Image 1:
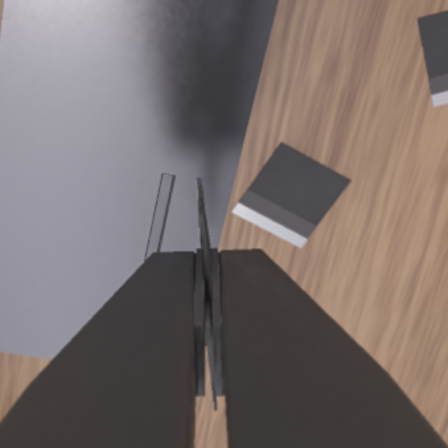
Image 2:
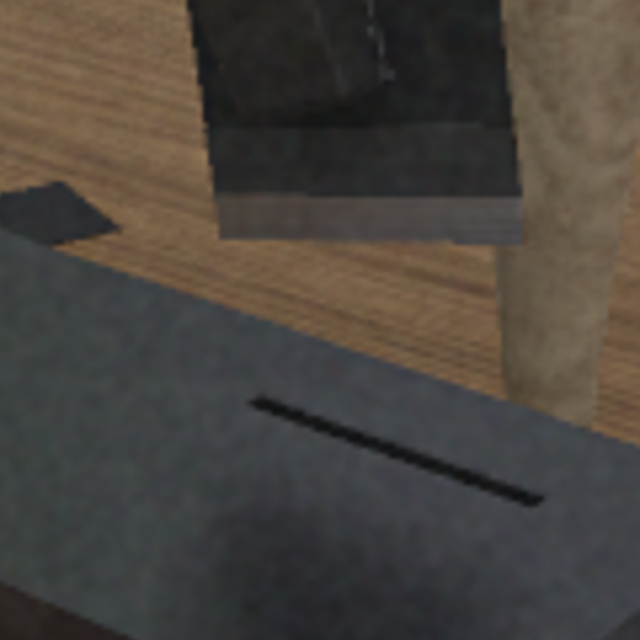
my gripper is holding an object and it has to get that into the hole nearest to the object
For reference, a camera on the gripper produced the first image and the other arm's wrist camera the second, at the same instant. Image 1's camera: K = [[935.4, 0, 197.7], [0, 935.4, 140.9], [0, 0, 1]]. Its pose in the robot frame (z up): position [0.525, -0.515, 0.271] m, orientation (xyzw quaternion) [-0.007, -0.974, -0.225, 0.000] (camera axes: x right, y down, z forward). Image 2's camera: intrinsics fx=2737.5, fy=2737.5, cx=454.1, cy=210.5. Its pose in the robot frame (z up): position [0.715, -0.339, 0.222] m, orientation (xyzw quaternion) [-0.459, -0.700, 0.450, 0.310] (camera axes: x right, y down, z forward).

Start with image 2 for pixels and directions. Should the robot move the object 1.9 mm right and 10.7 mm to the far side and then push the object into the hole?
No. That move goes the wrong way. Swing the object's rear end 7° right and 6° to the near side, pivoting on its leading end. Twist it 13° clockwise, as seen from its rear end. Move the object 1.9 mm right and 10.7 mm to the near side. Then push it straight in.

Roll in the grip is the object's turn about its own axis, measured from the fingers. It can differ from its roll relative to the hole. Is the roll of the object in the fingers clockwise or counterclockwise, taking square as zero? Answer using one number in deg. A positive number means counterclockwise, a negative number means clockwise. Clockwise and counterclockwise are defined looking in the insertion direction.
0

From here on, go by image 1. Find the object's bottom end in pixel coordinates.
(201, 250)

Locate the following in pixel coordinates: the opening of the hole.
(155, 239)

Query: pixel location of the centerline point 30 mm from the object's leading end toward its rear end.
(212, 329)

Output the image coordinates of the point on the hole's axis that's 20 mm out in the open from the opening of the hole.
(151, 299)

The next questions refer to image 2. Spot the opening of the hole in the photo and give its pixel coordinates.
(390, 447)

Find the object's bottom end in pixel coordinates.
(370, 240)

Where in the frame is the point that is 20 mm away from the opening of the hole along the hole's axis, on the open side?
(393, 223)

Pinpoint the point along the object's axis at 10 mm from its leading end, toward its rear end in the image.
(355, 125)

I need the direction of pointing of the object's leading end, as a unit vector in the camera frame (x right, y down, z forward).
[0.11, 0.95, 0.30]

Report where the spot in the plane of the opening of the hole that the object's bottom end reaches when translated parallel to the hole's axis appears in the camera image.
(369, 386)

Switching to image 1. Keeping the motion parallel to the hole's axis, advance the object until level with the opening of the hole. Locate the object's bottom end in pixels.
(201, 212)

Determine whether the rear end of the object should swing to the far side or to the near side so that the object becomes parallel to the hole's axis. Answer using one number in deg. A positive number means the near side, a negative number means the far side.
-9

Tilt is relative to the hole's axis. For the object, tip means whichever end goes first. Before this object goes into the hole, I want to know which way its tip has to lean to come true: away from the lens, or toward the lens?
Toward the lens
